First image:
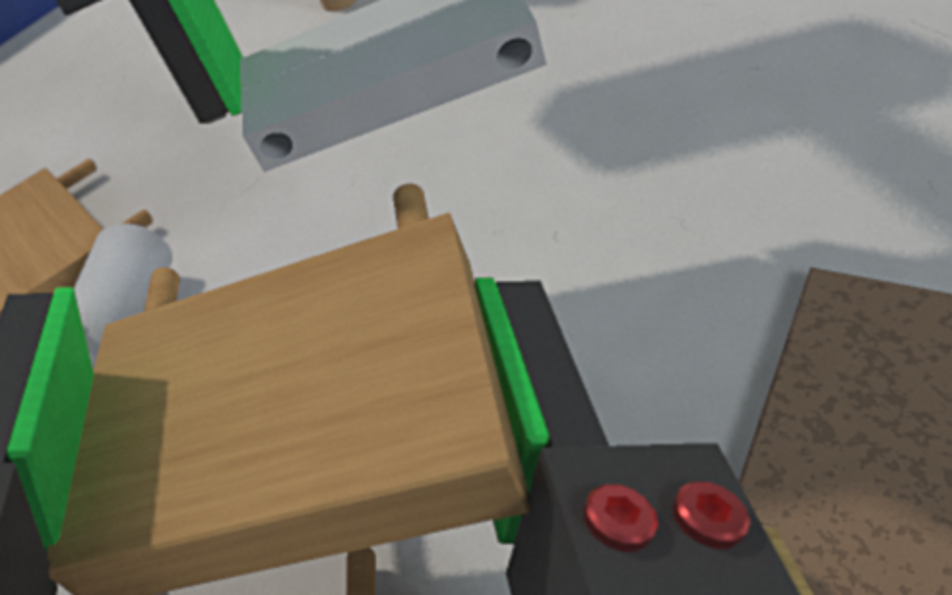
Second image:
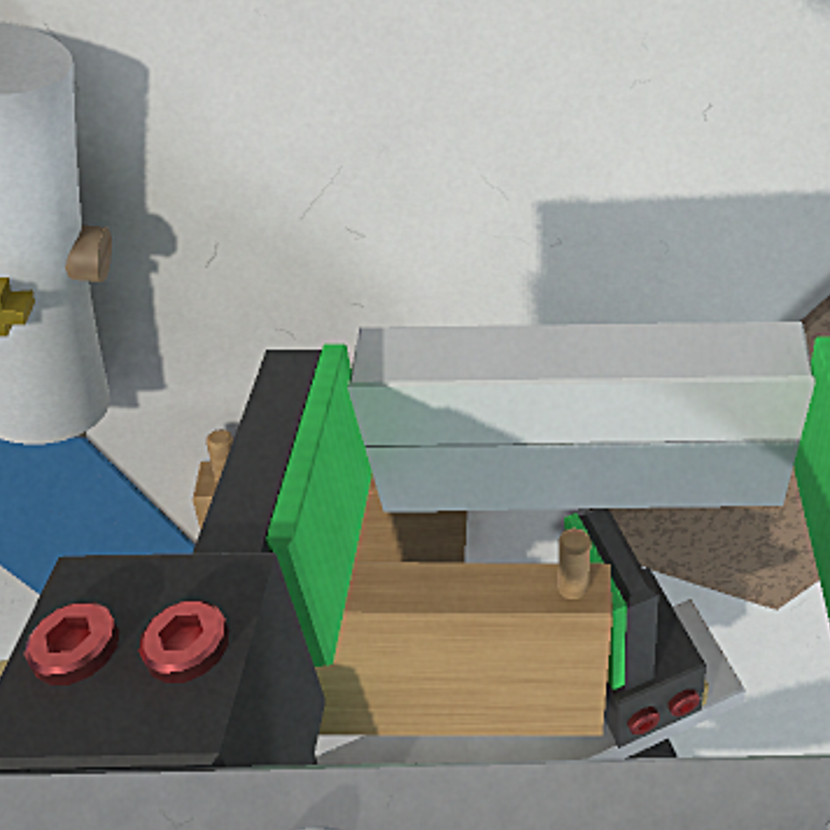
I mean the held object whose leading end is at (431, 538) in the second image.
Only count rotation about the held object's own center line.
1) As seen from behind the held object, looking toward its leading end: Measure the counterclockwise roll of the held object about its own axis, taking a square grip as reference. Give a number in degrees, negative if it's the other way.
+23

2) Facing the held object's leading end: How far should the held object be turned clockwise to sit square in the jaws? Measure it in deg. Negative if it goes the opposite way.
-23

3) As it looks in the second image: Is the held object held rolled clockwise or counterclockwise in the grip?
clockwise

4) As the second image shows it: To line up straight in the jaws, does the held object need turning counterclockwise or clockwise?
counterclockwise
